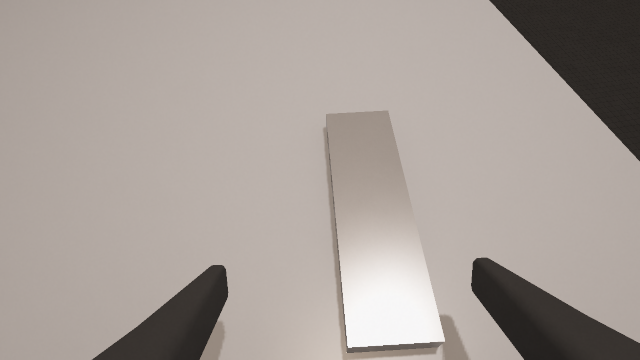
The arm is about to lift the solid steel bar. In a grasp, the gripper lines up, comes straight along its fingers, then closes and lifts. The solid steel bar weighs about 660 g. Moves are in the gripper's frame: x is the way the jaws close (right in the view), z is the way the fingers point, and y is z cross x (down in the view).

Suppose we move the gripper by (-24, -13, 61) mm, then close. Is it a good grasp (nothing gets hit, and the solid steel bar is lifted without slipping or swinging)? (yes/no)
no
